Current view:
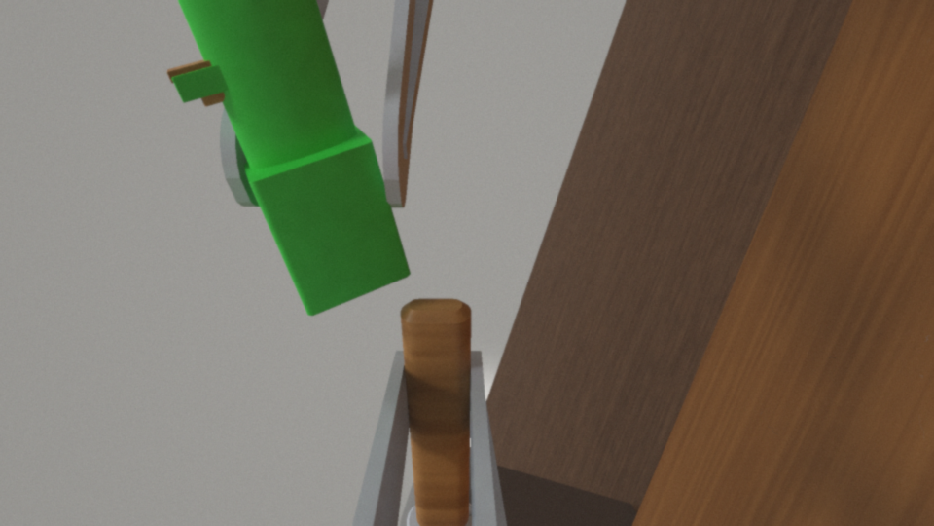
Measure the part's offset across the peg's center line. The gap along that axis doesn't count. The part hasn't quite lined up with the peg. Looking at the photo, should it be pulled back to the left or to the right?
It should be pulled back to the right.
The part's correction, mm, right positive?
12.8 mm
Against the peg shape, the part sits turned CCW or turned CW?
CCW
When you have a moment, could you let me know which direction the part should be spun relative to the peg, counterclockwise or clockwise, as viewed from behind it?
Clockwise
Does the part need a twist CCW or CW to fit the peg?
It needs a 24.7° twist CW.
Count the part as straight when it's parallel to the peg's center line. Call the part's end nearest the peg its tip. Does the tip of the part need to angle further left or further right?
Further left
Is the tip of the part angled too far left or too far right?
Too far right
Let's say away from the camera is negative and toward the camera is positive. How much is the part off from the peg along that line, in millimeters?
-3.1 mm
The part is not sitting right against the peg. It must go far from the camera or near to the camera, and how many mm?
Near to the camera, by 3.1 mm.
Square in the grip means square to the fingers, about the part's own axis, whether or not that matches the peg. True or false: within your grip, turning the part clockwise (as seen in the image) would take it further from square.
False
